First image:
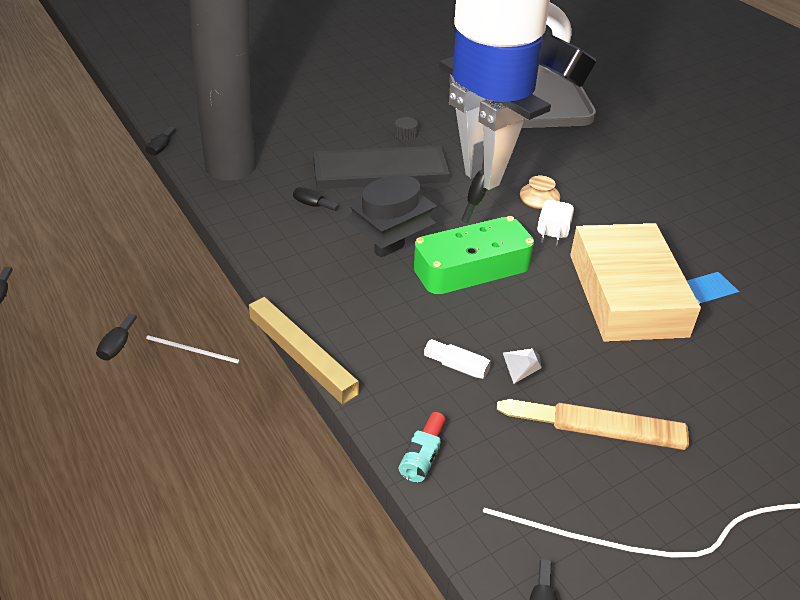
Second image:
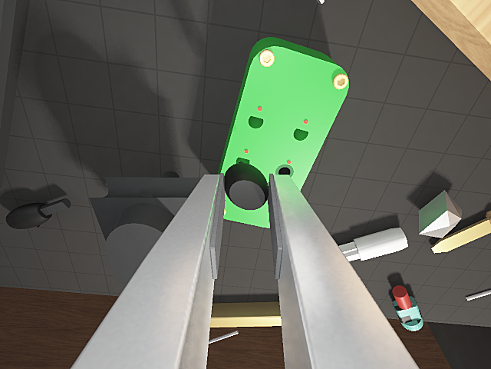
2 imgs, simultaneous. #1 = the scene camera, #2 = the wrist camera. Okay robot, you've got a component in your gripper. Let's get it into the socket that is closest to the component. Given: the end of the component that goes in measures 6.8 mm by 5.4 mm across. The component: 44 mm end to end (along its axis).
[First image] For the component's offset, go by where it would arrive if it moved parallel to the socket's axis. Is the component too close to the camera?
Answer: No.
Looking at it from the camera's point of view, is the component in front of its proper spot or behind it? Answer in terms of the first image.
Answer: behind
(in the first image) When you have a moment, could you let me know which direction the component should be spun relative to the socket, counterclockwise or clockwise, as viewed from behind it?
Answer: Counterclockwise
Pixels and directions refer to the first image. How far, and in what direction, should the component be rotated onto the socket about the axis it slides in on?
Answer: 13 degrees counterclockwise
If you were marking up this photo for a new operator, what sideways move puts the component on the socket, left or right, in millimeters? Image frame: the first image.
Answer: Left, 3.6 mm
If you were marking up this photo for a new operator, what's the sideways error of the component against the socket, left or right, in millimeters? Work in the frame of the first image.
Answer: Right, 3.6 mm
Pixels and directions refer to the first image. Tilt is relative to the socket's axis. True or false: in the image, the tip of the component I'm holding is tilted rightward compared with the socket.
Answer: False
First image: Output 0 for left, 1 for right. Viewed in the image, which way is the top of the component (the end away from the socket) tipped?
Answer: 1
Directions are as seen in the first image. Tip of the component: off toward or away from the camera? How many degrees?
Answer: Toward, 13°
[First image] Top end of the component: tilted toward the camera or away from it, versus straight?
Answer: Away
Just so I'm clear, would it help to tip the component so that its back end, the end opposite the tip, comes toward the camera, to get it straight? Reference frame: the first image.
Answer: Yes
